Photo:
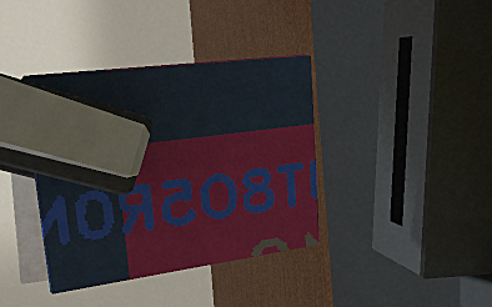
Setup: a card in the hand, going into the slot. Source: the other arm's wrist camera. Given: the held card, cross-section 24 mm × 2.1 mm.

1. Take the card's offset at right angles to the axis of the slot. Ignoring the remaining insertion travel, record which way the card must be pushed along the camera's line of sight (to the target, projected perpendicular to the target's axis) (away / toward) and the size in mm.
Away, 2.7 mm
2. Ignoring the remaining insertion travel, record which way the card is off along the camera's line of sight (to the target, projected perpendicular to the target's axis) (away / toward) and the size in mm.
Toward, 2.7 mm
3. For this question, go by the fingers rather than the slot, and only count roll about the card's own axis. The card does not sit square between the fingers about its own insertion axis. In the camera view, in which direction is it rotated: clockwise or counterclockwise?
Clockwise
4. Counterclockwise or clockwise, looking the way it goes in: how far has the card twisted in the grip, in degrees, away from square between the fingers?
clockwise, 18 degrees
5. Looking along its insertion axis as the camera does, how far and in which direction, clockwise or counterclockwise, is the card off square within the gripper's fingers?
It's 18° clockwise off square in the fingers.
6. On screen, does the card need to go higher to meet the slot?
Yes
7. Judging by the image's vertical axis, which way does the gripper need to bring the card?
Up
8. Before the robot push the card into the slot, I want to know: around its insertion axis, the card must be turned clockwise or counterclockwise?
Counterclockwise
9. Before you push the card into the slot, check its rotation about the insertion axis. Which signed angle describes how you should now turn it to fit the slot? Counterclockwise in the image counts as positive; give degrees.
+5°
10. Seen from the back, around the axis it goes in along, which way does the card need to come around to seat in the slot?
Counterclockwise
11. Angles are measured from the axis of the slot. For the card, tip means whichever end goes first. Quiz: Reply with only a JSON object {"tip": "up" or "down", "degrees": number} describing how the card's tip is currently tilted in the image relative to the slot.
{"tip": "up", "degrees": 7}
